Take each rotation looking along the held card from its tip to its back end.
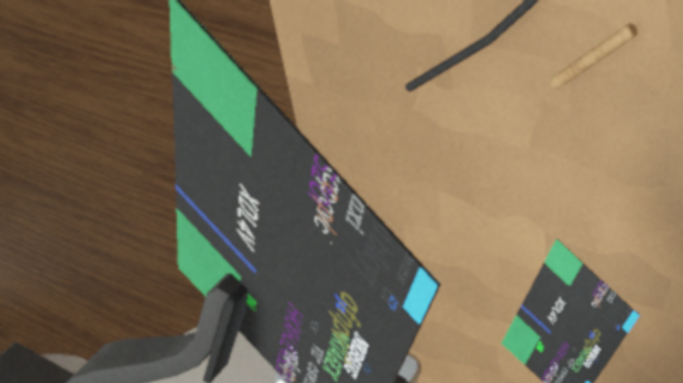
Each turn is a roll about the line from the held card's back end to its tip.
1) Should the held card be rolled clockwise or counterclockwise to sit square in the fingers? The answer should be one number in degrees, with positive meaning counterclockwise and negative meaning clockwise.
17
